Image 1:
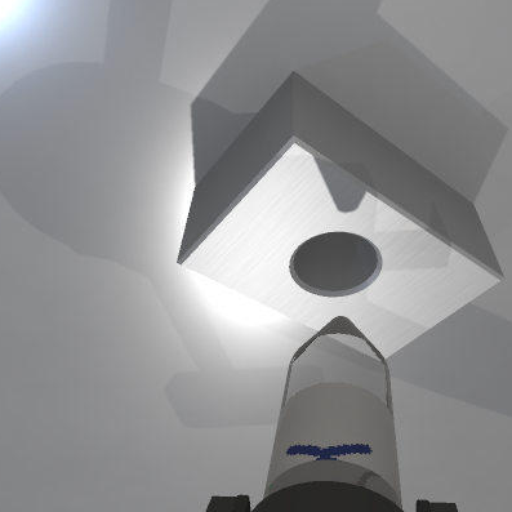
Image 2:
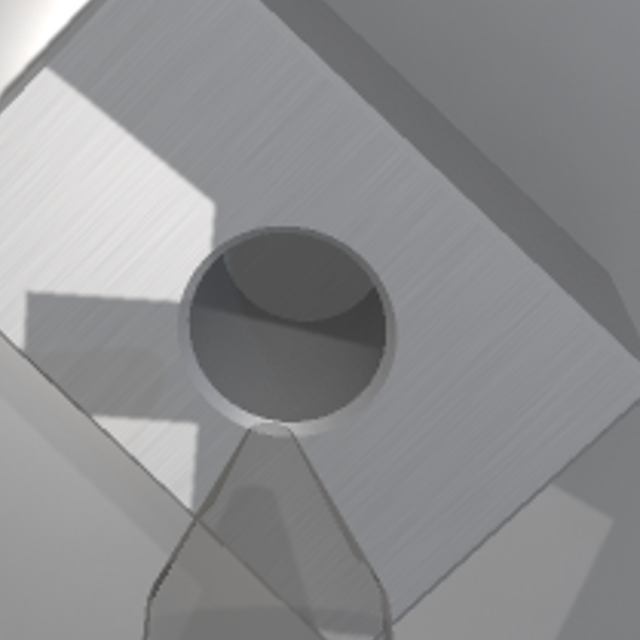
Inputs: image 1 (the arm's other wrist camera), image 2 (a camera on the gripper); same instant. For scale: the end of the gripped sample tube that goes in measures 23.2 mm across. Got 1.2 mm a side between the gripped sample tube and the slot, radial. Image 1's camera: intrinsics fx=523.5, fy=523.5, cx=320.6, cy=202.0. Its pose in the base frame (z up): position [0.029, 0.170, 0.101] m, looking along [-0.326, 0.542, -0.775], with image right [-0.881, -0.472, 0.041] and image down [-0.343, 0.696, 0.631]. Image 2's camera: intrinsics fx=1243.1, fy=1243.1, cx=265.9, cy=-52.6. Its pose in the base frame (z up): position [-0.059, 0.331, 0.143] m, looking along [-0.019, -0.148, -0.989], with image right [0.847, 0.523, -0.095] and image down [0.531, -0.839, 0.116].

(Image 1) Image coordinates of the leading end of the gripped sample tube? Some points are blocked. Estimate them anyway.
(341, 325)

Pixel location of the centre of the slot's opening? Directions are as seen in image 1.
(335, 266)

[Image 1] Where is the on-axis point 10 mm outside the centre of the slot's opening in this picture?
(338, 291)

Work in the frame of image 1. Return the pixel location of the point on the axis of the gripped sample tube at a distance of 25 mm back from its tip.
(338, 389)

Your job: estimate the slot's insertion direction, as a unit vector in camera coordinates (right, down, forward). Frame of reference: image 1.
[-0.04, -0.63, 0.77]

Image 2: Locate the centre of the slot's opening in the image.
(286, 332)

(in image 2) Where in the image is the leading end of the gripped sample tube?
(269, 441)

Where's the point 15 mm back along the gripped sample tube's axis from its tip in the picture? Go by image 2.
(268, 562)

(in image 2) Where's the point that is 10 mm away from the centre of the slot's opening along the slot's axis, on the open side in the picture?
(279, 367)

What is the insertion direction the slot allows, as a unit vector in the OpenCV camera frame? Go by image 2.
[0.09, -0.12, 0.99]

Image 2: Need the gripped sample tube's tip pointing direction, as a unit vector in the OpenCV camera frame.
[0.01, -0.44, 0.90]

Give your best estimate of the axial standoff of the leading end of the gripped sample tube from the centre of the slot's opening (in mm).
24

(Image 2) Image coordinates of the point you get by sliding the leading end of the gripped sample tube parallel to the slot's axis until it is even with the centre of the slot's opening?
(286, 347)

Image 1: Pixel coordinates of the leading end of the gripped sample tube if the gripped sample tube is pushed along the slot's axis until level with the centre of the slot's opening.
(335, 261)

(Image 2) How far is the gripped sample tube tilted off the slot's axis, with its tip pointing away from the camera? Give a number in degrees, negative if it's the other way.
-18

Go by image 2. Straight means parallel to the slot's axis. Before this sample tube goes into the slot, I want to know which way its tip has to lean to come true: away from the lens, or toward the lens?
Away from the lens

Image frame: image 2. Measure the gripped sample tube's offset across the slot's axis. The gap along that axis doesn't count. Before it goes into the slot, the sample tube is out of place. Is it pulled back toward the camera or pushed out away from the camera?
Pushed out

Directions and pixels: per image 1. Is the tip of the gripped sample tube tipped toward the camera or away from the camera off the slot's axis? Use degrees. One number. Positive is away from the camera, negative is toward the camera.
20

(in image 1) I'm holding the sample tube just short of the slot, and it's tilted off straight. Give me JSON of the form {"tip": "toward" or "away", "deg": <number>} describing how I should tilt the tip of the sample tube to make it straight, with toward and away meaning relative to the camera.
{"tip": "toward", "deg": 20}
